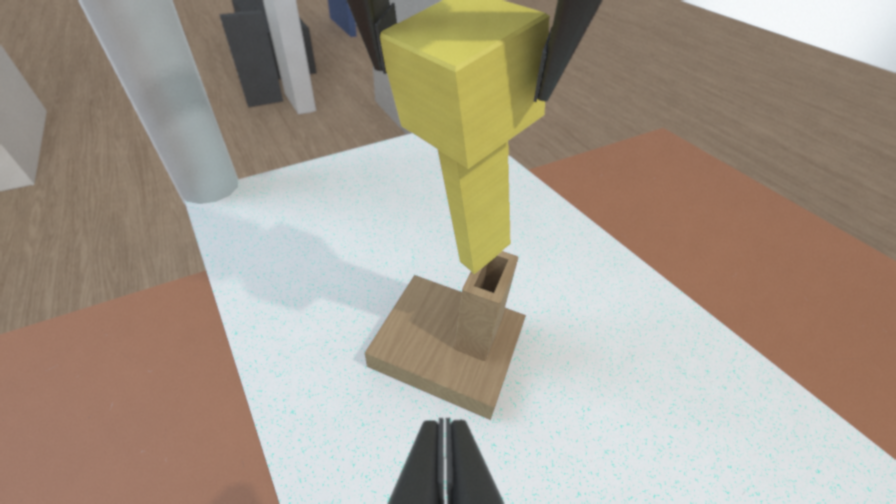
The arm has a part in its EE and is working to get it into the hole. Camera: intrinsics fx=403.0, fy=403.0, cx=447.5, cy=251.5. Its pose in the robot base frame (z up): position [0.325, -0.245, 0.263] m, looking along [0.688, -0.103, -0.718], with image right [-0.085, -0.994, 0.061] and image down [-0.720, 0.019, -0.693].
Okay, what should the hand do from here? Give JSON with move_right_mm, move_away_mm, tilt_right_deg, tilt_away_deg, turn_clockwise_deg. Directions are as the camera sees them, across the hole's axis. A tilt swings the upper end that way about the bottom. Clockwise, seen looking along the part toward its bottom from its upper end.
{"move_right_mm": 5.7, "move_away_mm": -0.8, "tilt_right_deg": 10, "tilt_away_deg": 9, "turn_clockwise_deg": -27}
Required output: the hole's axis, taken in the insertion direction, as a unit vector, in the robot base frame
[0.00, 0.00, -1.00]
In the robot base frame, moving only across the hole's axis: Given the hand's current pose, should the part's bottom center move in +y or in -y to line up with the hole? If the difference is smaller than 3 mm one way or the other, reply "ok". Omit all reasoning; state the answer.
-y
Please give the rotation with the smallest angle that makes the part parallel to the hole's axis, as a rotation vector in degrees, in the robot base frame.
[12, 5, 0]
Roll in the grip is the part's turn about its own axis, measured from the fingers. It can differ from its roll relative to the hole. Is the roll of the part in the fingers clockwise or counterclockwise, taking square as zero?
Clockwise
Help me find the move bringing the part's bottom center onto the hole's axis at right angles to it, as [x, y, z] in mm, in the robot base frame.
[-2.4, -5.2, 0.0]
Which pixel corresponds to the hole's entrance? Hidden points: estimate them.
[491, 272]
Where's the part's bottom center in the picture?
[485, 253]
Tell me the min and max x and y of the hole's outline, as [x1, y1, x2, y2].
[473, 252, 508, 293]
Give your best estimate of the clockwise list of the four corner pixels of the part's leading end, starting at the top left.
[459, 262], [495, 233], [510, 243], [474, 274]
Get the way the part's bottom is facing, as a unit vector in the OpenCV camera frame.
[0.14, 0.60, 0.79]
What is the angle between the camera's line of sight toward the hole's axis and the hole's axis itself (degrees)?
42°
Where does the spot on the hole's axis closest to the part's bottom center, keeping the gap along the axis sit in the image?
[495, 255]
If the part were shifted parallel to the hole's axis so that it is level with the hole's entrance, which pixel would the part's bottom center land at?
[482, 269]
